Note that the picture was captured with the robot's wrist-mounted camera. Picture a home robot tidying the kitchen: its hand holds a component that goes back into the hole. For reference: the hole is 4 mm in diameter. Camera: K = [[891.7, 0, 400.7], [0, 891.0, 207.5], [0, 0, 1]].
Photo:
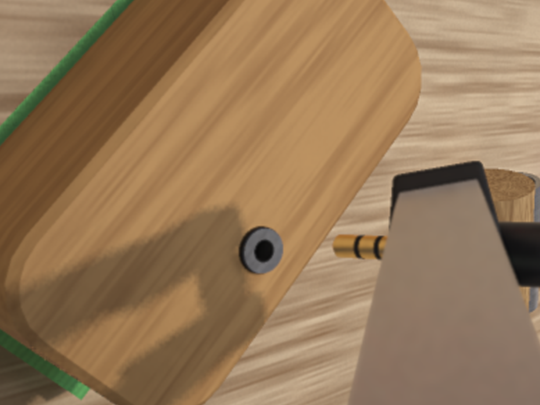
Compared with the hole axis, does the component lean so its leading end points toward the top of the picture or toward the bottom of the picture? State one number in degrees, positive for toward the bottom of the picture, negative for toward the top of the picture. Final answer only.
9

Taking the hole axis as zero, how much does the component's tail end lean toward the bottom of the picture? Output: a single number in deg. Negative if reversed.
-9

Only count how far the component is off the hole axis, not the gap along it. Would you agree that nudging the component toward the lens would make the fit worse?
Yes

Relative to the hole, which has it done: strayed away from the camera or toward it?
toward

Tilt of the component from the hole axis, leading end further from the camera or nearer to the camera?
Nearer
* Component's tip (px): (337, 245)
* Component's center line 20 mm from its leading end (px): (453, 251)
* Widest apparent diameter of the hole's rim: 24 px
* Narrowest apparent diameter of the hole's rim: 20 px
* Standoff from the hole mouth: 22.7 mm
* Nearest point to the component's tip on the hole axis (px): (346, 272)
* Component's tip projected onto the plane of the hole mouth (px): (255, 226)
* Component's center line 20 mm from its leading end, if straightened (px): (428, 267)
